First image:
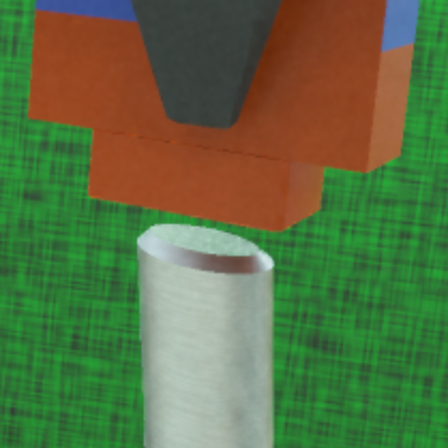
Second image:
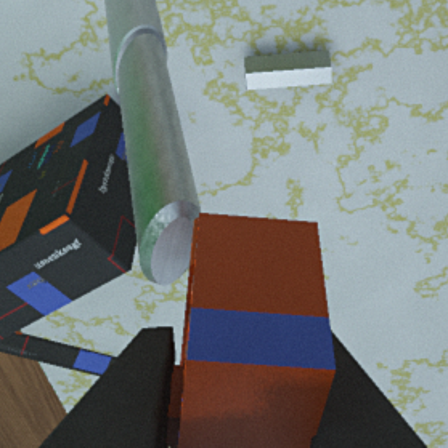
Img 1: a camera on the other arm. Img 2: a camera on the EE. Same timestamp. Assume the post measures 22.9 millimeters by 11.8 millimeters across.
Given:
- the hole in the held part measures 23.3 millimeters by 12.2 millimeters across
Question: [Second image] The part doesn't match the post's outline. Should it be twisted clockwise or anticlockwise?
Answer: clockwise

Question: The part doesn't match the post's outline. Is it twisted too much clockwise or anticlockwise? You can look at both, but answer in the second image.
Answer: anticlockwise

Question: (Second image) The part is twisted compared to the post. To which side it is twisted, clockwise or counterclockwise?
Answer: Counterclockwise

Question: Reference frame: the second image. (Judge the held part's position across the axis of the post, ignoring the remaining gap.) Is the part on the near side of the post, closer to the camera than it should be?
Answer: Yes

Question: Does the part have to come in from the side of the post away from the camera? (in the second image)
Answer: No

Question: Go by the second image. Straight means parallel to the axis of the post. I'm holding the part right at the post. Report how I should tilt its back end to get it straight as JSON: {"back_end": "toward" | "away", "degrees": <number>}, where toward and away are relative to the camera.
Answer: {"back_end": "away", "degrees": 4}

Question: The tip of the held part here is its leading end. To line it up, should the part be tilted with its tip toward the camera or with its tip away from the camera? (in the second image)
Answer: Tilt it 4° with its tip toward the camera.

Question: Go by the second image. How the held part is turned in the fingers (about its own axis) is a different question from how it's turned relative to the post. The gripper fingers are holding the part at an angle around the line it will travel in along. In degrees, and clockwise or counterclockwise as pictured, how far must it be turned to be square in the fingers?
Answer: 6 degrees, counterclockwise

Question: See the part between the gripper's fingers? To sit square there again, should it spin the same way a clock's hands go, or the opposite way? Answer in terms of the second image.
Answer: It should spin the opposite way to a clock's hands, by 6°.

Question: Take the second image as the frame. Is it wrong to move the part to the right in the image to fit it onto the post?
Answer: Yes

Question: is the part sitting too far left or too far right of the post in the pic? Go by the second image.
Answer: too far right

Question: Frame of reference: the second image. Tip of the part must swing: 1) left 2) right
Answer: 1

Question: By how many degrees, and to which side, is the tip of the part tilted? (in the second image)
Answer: 13° to the right

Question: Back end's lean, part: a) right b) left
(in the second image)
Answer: b
